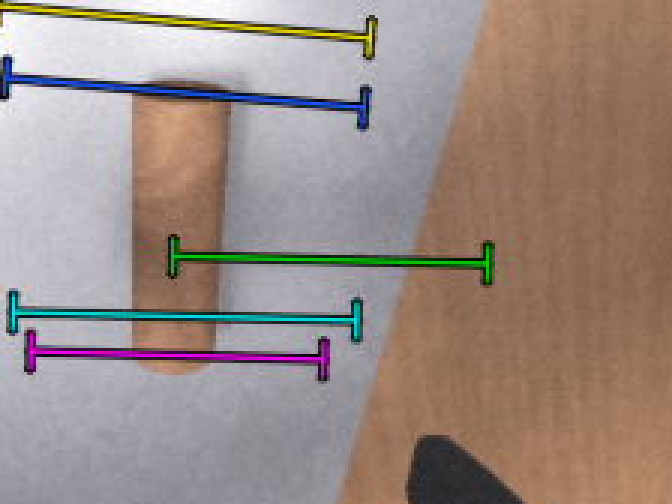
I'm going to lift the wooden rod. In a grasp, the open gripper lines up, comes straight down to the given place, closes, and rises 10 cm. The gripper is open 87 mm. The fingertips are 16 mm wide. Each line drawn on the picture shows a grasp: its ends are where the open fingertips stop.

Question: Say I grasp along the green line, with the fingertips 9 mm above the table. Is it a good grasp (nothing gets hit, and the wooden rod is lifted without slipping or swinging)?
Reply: No
